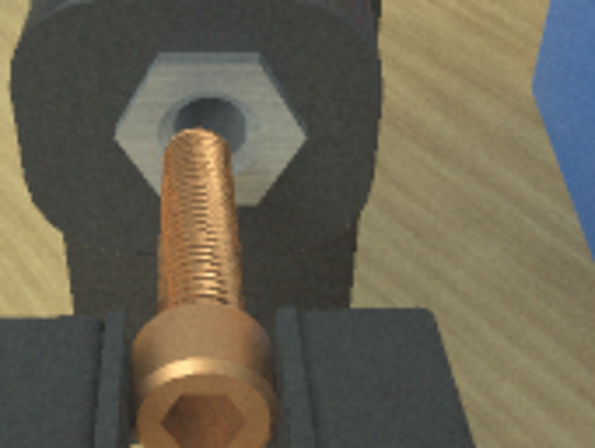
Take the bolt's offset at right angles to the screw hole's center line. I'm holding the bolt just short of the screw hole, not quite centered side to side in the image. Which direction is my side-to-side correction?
Rightward.
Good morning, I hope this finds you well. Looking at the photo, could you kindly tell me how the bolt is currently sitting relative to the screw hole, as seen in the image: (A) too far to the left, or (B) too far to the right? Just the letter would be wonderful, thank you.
A
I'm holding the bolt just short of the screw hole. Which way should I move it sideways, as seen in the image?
Right.
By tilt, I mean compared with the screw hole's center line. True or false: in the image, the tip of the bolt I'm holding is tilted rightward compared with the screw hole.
False
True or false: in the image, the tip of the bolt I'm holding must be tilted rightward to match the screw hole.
True
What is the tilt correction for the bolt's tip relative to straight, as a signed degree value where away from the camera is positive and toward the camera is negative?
-5°
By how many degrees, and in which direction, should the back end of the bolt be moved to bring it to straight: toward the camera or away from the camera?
5°, away from the camera
